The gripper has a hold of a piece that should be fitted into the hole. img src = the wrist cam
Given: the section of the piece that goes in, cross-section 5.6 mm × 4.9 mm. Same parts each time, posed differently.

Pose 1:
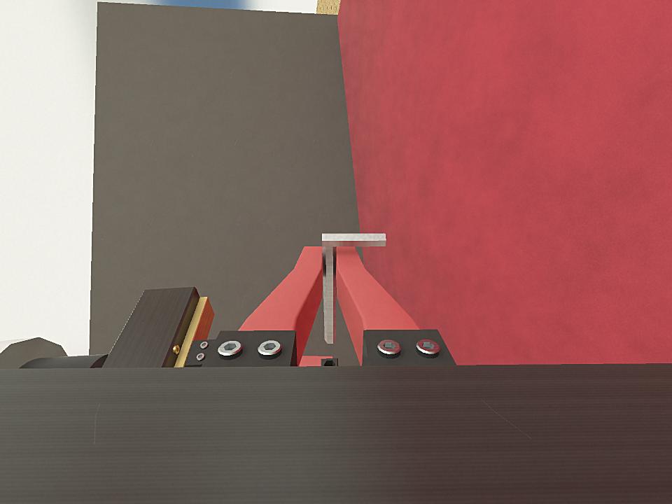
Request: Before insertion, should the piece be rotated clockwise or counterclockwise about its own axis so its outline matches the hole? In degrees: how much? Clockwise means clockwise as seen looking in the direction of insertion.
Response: 1° counterclockwise

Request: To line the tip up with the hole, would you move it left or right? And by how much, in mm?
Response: 1.0 mm left

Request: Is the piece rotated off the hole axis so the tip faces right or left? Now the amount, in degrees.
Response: 1° left

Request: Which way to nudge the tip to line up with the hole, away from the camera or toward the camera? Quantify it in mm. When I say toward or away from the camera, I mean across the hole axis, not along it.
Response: 0.9 mm toward

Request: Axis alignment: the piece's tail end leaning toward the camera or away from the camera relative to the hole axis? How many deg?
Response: 1° away
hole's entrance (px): (329, 364)
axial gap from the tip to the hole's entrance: 20.5 mm

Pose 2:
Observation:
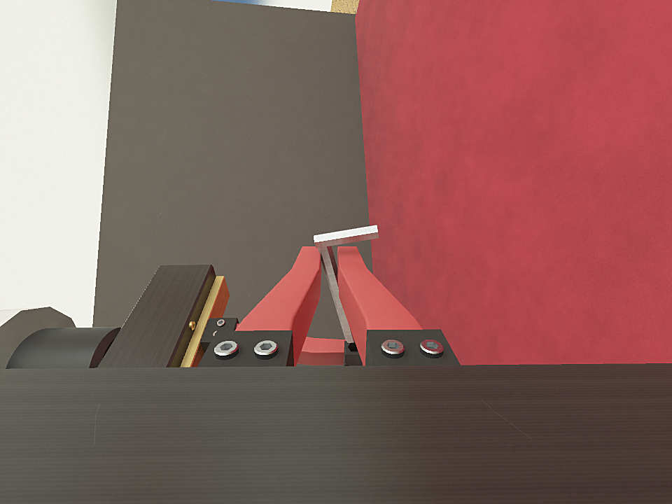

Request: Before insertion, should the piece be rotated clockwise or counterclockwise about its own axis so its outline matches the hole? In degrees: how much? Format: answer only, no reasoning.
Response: 1° counterclockwise

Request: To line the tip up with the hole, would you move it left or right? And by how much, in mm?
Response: 1.7 mm right

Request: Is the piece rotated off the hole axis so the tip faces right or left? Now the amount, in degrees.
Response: 12° right
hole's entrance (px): (353, 347)
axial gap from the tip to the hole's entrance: 6.2 mm
